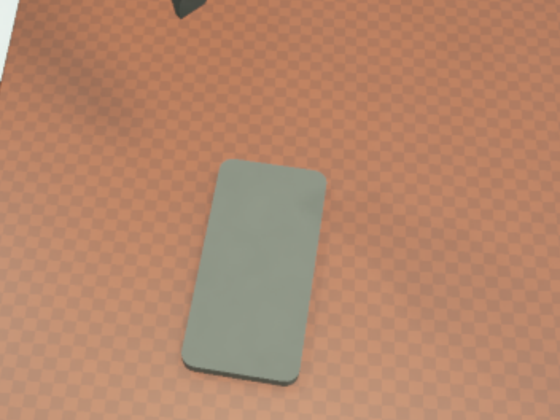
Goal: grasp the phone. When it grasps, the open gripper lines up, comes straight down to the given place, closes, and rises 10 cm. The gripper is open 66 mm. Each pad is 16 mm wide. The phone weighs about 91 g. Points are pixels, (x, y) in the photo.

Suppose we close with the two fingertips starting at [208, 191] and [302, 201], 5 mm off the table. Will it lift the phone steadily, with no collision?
No.
